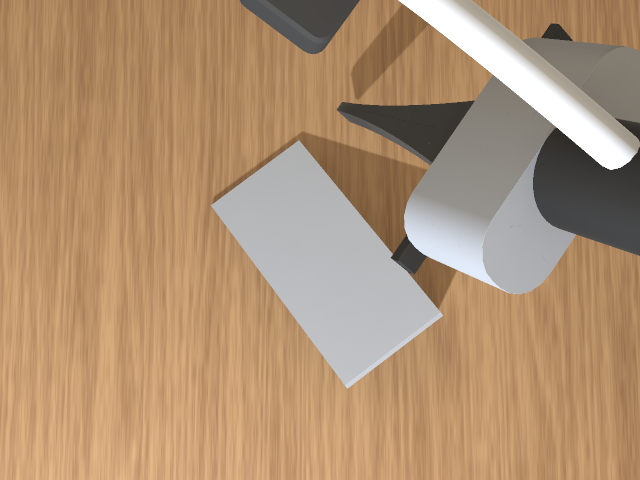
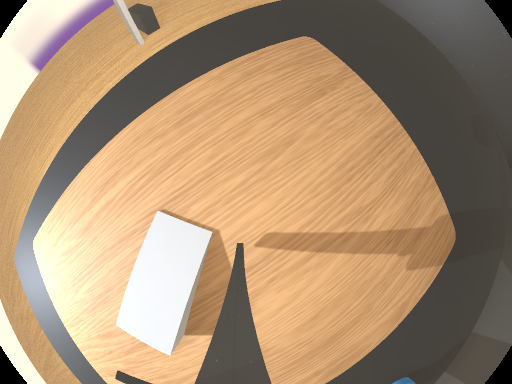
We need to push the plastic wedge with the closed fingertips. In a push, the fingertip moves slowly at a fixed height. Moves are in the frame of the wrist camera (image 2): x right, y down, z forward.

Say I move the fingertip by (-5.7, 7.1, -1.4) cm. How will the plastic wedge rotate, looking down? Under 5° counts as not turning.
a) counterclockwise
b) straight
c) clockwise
c
